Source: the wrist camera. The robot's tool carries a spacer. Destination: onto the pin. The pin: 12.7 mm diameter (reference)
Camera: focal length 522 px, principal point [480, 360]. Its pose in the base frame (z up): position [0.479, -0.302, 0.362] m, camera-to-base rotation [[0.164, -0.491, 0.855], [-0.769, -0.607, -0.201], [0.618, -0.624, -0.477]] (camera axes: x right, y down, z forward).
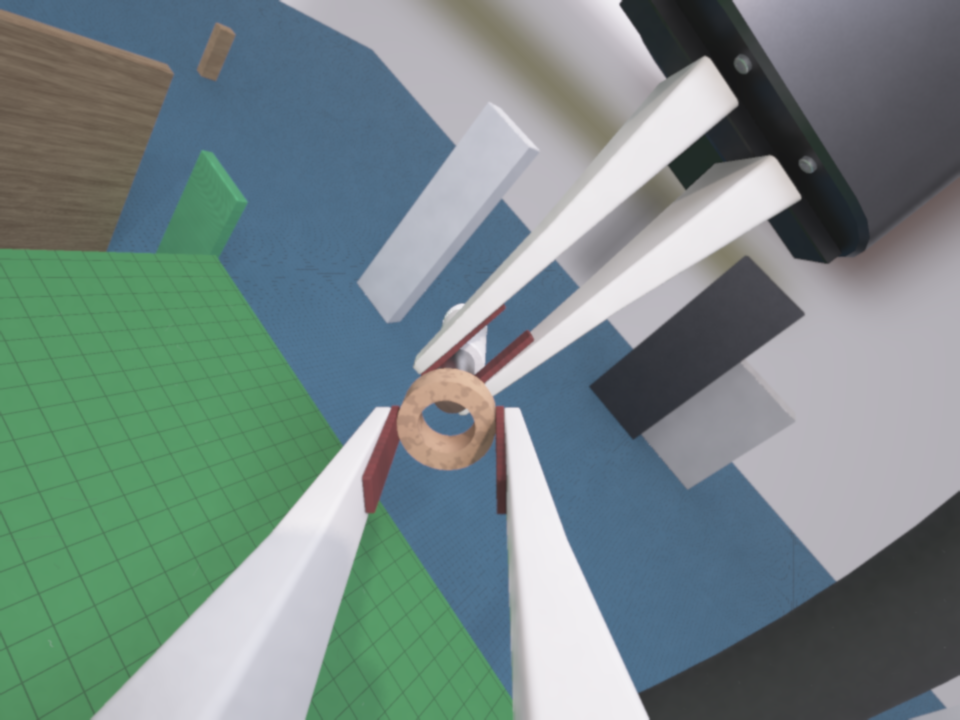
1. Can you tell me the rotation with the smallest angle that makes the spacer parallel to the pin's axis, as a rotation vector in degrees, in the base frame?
[0, 0, 0]

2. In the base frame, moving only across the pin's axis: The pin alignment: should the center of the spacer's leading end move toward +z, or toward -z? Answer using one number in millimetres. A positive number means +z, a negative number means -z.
0.0

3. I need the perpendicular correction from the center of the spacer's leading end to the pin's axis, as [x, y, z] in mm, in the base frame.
[0.0, 0.1, 0.0]

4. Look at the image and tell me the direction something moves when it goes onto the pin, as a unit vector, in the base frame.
[0.98, 0.00, -0.22]
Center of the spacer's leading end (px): [449, 411]
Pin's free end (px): [452, 395]
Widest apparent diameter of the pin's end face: 40 px
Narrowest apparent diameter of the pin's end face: 36 px
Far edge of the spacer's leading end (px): [441, 451]
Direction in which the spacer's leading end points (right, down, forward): [0.03, -0.34, 0.94]
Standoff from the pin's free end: 11.4 mm
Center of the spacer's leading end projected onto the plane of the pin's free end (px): [452, 395]
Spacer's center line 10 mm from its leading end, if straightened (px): [446, 427]
